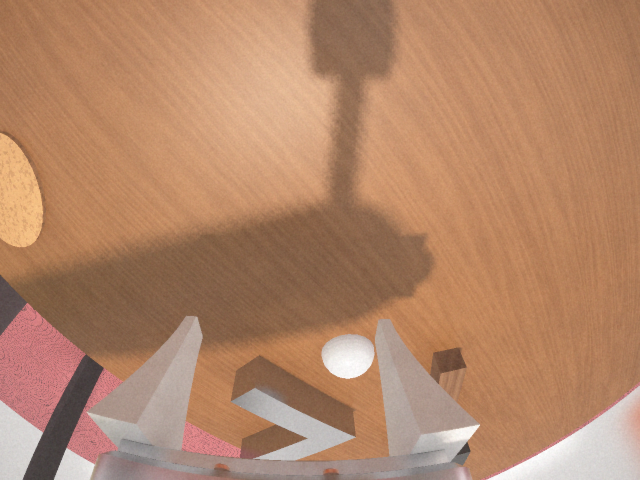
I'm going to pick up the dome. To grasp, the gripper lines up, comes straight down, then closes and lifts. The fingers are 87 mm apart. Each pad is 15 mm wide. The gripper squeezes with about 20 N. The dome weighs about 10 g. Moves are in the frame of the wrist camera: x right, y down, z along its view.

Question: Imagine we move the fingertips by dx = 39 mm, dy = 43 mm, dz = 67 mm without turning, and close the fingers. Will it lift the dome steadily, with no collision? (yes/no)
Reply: no
